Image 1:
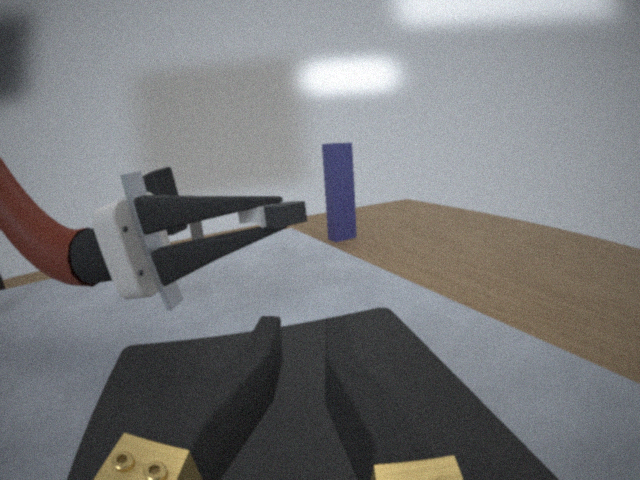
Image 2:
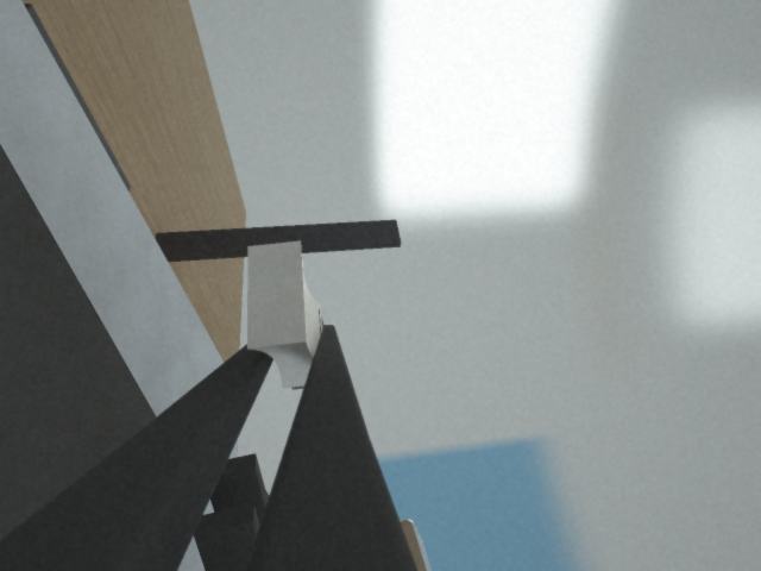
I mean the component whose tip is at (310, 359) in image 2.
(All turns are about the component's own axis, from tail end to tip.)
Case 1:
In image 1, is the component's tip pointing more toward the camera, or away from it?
toward
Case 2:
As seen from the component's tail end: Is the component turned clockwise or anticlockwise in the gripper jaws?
anticlockwise
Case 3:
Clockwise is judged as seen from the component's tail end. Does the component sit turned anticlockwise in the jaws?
yes
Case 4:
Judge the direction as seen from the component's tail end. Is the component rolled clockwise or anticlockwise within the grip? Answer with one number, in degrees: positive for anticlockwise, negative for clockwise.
7
